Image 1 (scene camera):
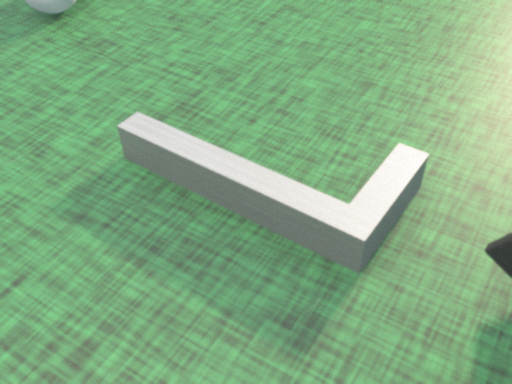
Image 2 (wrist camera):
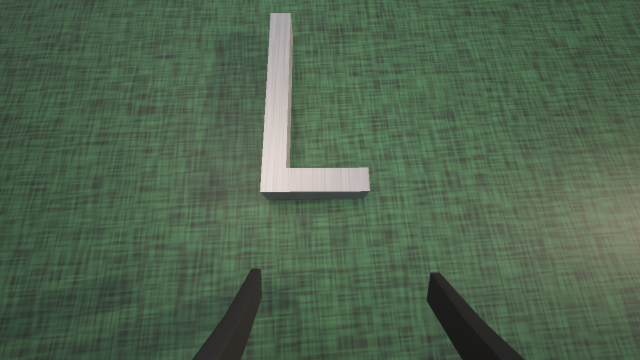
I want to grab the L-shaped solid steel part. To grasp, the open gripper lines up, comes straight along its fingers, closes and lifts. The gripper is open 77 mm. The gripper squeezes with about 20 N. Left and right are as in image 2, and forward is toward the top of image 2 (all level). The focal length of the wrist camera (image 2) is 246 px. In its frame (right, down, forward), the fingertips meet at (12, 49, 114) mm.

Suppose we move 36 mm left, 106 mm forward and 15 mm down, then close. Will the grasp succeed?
Yes.

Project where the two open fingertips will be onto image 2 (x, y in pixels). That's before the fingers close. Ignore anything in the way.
(220, 101) and (341, 104)

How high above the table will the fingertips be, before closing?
19 mm

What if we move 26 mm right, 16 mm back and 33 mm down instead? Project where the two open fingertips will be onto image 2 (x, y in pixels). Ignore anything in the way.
(318, 307) and (452, 309)

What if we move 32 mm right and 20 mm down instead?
(328, 278) and (469, 281)
